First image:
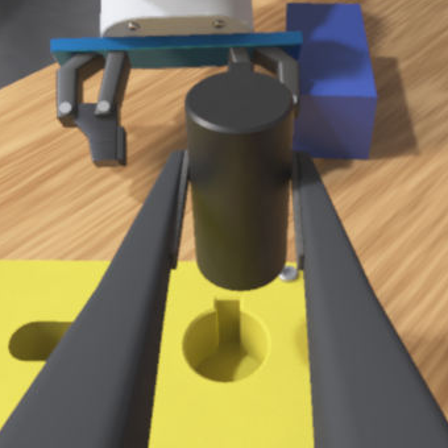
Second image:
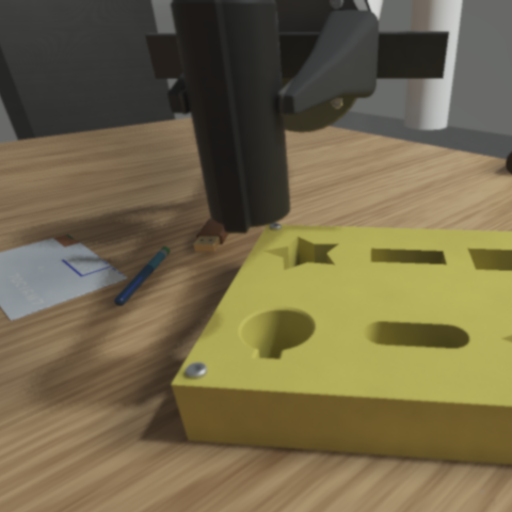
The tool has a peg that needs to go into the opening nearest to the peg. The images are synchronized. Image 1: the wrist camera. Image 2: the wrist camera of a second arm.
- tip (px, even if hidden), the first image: [241, 257]
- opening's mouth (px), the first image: [226, 342]
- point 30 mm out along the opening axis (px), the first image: [224, 276]
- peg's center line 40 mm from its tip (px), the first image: [239, 132]
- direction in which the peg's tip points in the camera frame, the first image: [0.00, 0.80, 0.60]
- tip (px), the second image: [251, 212]
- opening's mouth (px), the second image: [277, 327]
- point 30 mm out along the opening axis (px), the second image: [268, 245]
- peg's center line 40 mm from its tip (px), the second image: [230, 48]
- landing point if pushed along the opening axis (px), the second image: [264, 324]
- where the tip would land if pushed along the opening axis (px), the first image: [242, 347]
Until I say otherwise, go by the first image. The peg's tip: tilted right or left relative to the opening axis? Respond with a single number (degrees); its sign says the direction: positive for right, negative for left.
0
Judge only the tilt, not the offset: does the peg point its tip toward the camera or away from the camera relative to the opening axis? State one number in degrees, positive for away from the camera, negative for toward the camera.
-1
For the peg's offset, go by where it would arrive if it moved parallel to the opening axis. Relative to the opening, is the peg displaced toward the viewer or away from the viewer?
Toward the viewer
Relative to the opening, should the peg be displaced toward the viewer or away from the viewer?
Away from the viewer
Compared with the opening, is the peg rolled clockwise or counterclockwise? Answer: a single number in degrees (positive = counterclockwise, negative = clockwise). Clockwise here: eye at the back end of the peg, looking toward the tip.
0
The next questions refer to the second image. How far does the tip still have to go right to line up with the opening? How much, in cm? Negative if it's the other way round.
+0.41
